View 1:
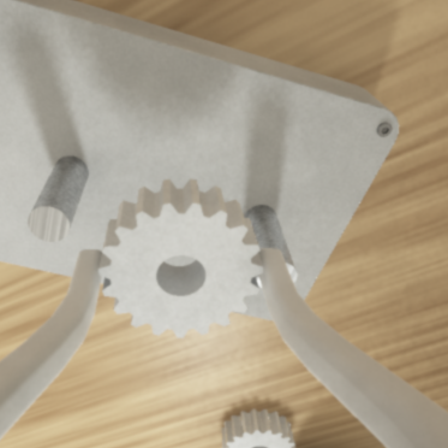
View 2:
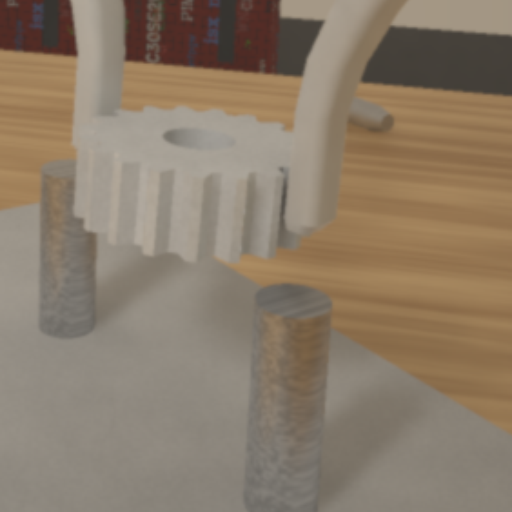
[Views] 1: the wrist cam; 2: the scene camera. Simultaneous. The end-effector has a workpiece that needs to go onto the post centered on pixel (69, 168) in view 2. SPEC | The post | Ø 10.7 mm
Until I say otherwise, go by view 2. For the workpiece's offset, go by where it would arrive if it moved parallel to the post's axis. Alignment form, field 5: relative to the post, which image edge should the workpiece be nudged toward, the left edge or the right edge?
Left edge

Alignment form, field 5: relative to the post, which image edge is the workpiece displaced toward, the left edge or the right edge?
Right edge

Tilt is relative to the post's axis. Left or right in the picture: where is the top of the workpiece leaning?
Right

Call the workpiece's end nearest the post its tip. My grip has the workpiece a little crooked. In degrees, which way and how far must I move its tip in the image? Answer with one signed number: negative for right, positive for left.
-2°

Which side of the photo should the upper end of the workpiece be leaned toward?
The left.

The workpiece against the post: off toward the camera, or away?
toward the camera
